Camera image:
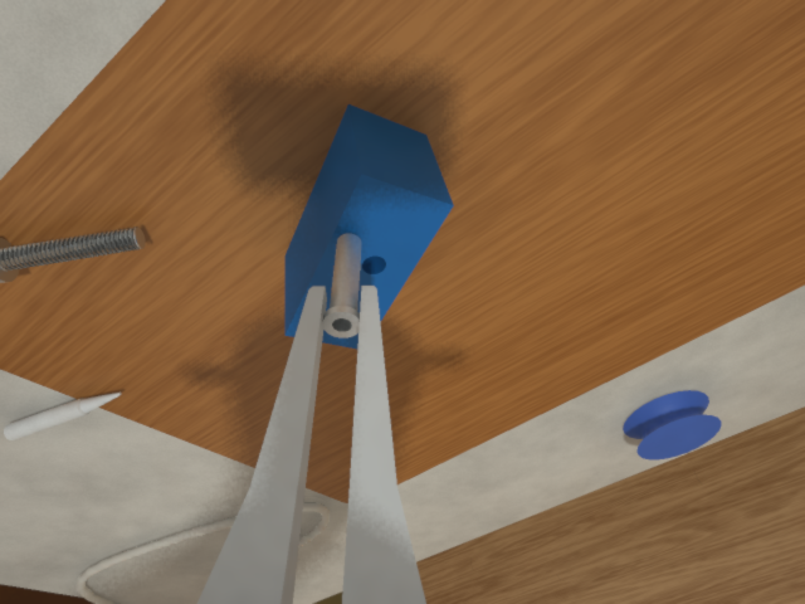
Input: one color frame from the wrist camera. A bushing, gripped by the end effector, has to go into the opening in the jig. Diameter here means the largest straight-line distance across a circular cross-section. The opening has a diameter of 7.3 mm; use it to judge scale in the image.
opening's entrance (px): (374, 265)
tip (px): (349, 243)
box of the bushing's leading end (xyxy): [336, 233, 361, 252]
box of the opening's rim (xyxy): [362, 256, 386, 274]
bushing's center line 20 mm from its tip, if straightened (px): (355, 291)
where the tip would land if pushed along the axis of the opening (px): (348, 239)
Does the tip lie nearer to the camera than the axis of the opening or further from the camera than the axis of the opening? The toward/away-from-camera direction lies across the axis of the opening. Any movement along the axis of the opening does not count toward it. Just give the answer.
nearer
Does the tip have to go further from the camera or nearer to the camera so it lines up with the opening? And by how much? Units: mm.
further, 11.3 mm
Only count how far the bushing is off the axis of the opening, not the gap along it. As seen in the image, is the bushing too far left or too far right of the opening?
Too far left
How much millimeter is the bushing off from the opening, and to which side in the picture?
6.1 mm to the left
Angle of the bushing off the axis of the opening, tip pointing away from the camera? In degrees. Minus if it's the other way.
1
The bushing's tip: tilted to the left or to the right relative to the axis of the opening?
right
